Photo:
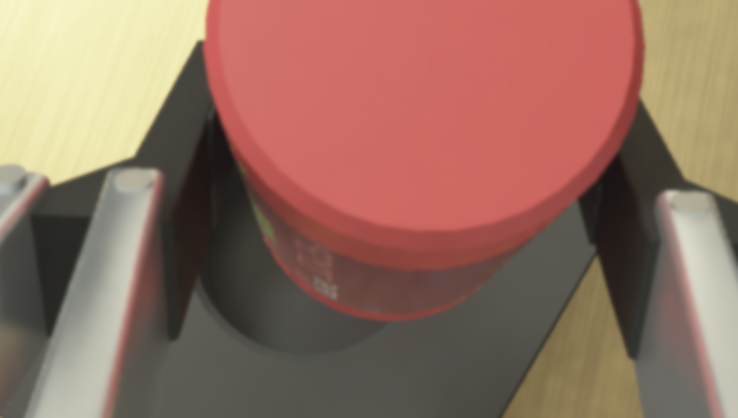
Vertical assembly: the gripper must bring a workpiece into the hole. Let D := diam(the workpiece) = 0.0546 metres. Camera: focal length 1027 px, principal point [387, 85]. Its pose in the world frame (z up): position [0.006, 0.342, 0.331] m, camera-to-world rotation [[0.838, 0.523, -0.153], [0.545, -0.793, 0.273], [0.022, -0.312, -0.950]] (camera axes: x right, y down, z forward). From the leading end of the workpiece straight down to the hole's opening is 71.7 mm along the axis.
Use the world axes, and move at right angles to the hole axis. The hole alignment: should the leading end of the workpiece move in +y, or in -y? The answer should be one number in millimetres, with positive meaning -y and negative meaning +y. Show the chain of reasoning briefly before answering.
Move right ≈ -19.8 mm, along [0.84, 0.54, 0.00]
Move down in the image ≈ -2.3 mm, along [0.54, -0.84, 0.00]
y: -19.8 × 0.54 + -2.3 × -0.84 = -8.8 mm
Answer: 8.8

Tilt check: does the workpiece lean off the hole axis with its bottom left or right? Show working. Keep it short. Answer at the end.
Bottom at [389, 183]
50 mm back along its center line: [407, 111]
If it were straight, that would be at [397, 111]
The difference has a component of 9.8 px right
At about 6.44 px/mm, that's 9.8 / 6.44 = 1.5 mm
Its tail end leans asin(1.5 / 50) = 2° that way, so its bottom points left
Answer: left

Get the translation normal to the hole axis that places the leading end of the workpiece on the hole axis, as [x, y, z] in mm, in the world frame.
[-17.8, -8.8, 0.0]

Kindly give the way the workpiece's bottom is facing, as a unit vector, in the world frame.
[-0.02, -0.02, -1.00]

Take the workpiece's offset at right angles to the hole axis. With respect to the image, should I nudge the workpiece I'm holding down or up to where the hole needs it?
up

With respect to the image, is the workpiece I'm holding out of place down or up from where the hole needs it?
down

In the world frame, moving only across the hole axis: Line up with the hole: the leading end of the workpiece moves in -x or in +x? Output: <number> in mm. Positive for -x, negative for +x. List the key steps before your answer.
Move right ≈ -19.8 mm, along [0.84, 0.54, 0.00]
Move down in the image ≈ -2.3 mm, along [0.54, -0.84, 0.00]
x: -19.8 × 0.84 + -2.3 × 0.54 = -17.9 mm
Answer: 17.9
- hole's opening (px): [309, 233]
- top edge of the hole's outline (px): [312, 121]
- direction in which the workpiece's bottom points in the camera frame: [-0.05, 0.31, 0.95]
